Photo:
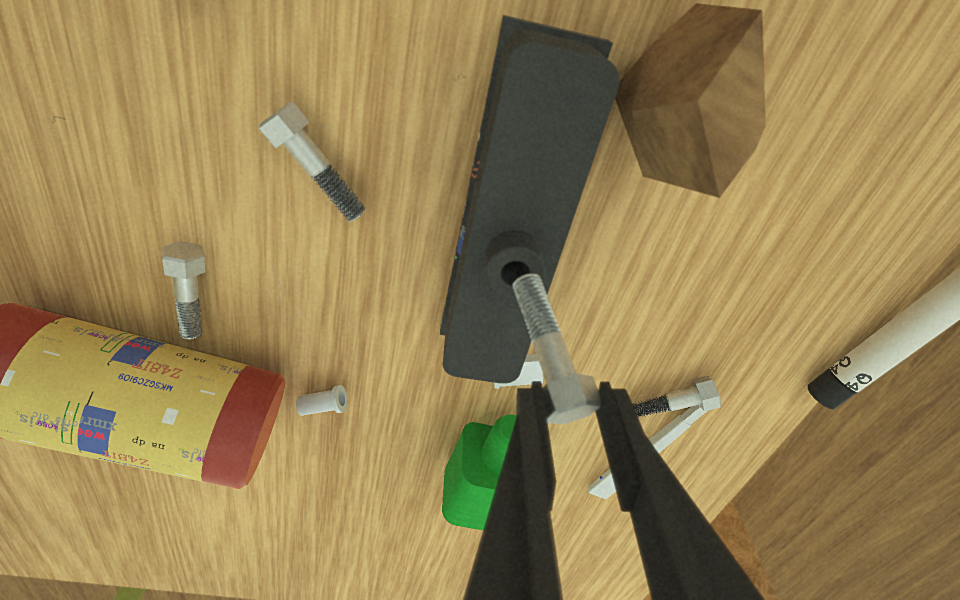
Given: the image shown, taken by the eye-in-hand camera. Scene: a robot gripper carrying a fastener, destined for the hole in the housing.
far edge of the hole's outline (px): (517, 285)
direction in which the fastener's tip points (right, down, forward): [-0.25, -0.83, 0.49]
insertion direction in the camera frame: [0.00, -0.58, 0.82]
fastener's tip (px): (526, 281)
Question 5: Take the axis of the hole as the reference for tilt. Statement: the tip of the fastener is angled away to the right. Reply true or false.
false
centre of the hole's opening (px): (515, 273)
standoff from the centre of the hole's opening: 4.2 mm
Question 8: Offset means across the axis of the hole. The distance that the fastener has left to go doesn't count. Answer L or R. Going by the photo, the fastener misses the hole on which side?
R
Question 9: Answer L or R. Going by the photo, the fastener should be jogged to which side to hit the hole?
L
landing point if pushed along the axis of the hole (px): (525, 273)
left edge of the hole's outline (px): (500, 275)
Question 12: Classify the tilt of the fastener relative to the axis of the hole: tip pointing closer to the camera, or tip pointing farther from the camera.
closer
